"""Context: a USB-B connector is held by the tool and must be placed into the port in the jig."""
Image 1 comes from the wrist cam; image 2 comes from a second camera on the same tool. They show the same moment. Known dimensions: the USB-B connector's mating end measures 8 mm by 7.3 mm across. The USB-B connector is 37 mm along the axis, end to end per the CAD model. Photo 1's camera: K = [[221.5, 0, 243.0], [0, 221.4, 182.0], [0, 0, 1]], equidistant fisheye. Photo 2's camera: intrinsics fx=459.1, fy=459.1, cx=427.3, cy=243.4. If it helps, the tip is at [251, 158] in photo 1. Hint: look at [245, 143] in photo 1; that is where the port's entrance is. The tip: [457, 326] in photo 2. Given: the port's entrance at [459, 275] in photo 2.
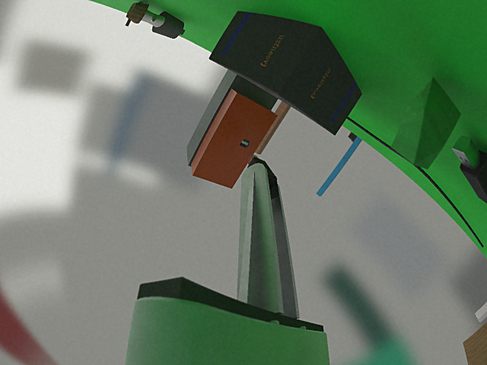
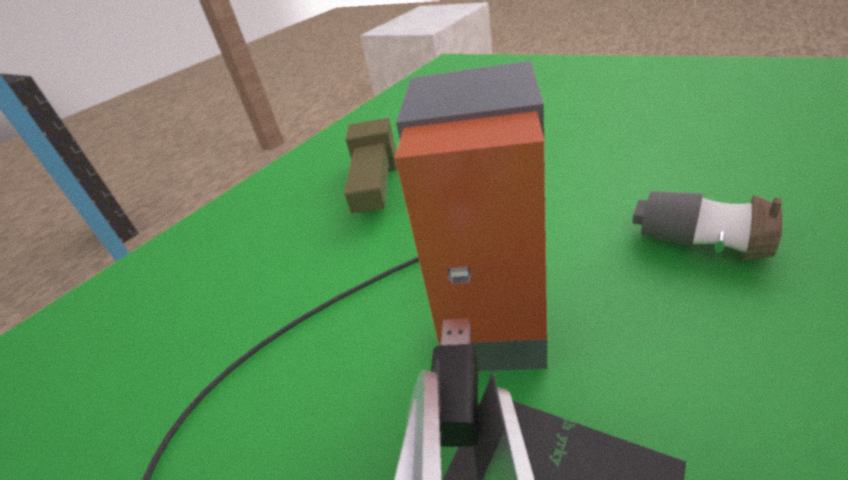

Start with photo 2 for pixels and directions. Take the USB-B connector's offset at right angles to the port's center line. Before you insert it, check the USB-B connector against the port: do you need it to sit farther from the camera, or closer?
Farther
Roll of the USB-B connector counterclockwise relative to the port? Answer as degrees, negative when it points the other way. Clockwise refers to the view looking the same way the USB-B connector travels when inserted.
0.0
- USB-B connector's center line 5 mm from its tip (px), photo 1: [253, 160]
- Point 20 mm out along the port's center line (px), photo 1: [251, 152]
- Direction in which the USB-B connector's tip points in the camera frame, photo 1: [-0.26, -0.55, 0.79]
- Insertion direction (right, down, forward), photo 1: [-0.26, -0.55, 0.79]
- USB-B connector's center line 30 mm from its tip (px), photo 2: [453, 410]
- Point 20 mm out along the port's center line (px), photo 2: [457, 315]
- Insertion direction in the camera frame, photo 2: [0.08, -0.62, 0.78]
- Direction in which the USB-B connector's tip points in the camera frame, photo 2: [0.08, -0.62, 0.78]
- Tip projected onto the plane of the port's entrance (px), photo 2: [459, 271]
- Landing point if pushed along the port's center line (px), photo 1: [243, 145]
